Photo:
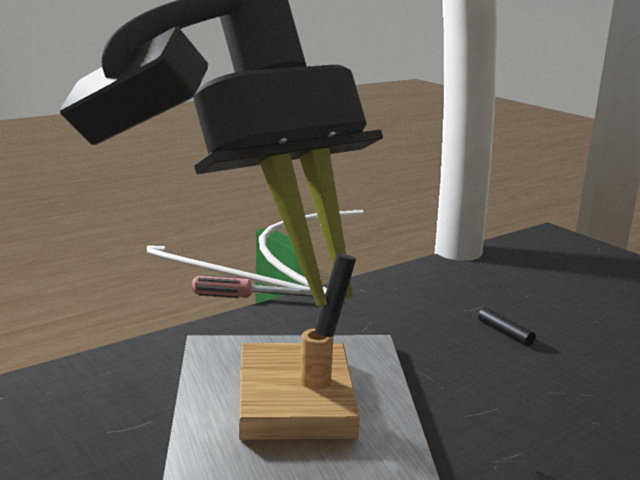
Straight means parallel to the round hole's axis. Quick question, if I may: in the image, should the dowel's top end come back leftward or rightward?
It should come back 13° leftward.

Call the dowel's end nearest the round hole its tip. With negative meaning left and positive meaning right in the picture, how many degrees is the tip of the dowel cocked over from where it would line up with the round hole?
-13°

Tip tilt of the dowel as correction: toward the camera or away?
As correction, the tip should be tilted 12° away from the camera.

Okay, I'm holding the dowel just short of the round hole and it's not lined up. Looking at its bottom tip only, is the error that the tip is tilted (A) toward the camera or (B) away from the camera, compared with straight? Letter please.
A

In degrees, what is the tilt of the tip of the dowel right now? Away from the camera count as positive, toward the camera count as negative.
-12°

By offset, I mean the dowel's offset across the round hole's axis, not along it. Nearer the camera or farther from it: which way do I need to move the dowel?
Farther from it.

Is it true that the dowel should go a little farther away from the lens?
Yes

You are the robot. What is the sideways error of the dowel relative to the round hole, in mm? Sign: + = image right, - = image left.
+4 mm
